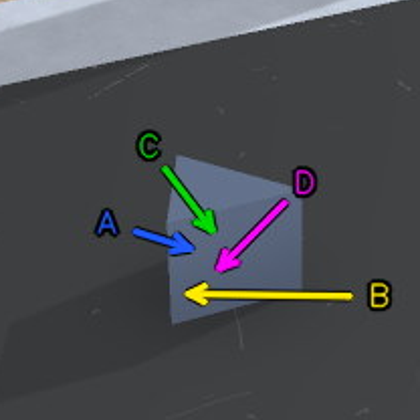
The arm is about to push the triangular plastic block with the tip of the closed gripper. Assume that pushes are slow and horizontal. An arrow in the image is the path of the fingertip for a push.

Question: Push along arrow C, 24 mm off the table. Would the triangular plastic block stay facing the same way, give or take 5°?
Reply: No
